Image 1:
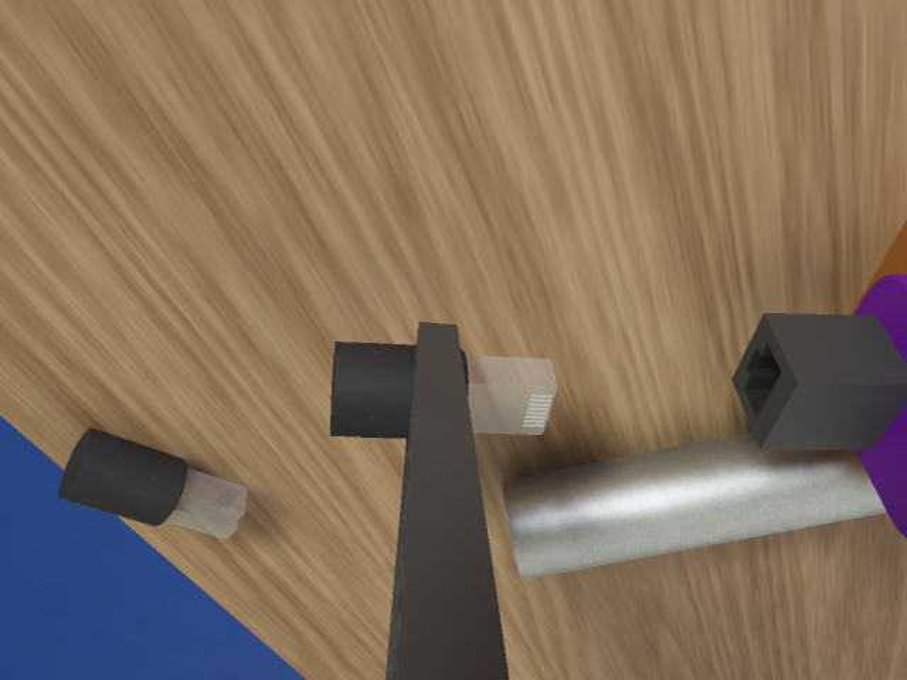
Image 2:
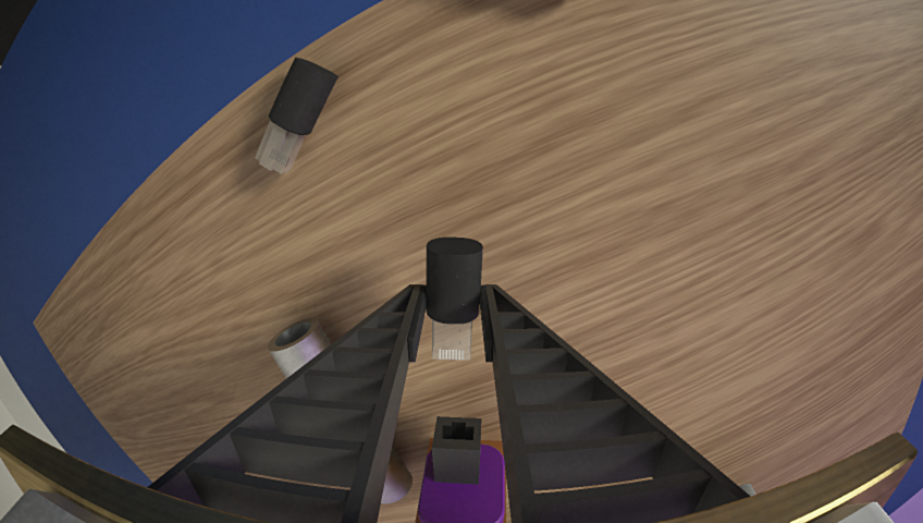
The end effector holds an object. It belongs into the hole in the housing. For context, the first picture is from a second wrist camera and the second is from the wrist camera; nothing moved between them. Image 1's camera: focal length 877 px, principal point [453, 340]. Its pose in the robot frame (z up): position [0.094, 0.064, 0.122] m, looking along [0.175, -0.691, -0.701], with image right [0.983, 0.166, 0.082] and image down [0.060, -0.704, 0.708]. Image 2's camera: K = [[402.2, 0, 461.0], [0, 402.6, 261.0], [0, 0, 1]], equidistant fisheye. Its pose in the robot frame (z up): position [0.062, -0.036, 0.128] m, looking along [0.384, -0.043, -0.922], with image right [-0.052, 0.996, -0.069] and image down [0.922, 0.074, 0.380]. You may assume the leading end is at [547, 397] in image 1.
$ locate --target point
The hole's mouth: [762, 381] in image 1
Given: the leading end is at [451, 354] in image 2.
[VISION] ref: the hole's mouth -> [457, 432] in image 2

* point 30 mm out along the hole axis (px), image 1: [597, 379]
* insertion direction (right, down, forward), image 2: [0.01, 0.92, 0.38]

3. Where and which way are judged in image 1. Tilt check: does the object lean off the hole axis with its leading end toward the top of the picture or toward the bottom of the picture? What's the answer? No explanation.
down

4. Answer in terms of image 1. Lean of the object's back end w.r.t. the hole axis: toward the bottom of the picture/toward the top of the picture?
up
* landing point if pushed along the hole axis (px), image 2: [453, 438]

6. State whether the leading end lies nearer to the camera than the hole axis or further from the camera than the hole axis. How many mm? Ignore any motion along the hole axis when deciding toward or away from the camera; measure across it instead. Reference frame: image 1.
1 mm nearer

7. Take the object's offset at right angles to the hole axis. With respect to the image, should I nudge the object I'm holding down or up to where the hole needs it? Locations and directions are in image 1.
up

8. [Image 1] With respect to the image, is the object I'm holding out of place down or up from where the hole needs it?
down
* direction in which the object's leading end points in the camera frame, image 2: [-0.04, 0.92, 0.38]

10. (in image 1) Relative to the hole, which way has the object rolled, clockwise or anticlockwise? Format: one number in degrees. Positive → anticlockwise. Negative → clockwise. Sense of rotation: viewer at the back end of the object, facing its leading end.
4
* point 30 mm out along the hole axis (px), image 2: [456, 371]
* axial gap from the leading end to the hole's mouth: 39 mm
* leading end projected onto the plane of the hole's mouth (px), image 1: [765, 399]
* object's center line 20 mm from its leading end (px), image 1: [430, 392]

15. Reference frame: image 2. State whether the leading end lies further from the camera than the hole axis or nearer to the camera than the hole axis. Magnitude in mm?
3 mm nearer

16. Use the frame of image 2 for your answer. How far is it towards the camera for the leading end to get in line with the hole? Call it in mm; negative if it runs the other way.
-3
